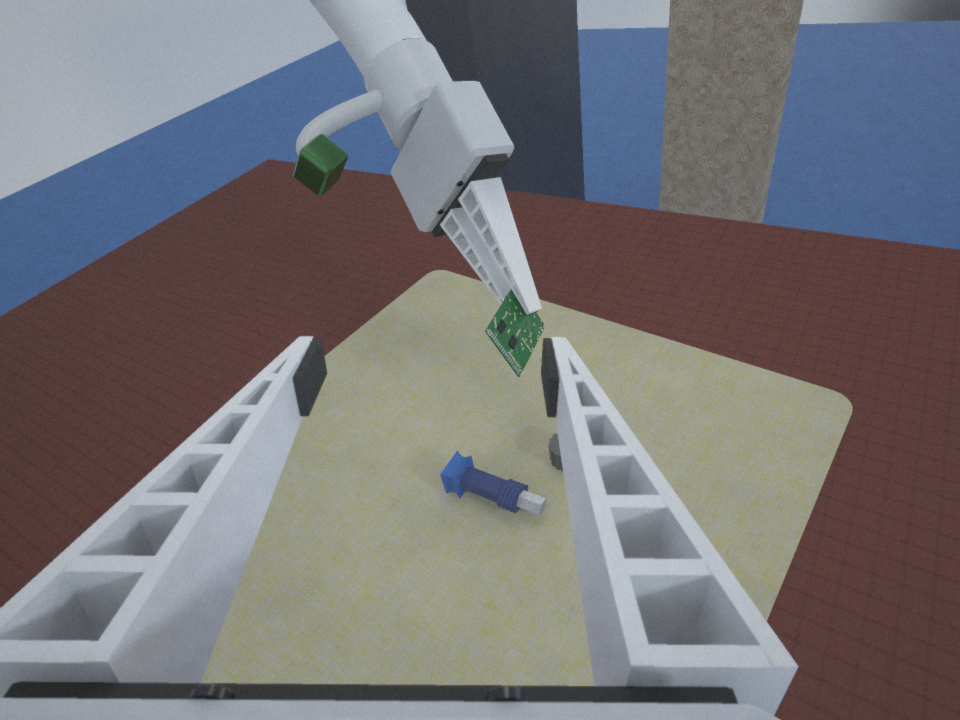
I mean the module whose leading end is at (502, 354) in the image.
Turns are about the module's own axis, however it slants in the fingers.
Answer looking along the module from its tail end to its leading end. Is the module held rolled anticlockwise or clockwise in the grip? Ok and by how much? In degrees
20° anticlockwise

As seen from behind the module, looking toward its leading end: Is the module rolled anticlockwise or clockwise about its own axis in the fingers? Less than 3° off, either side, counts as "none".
Anticlockwise
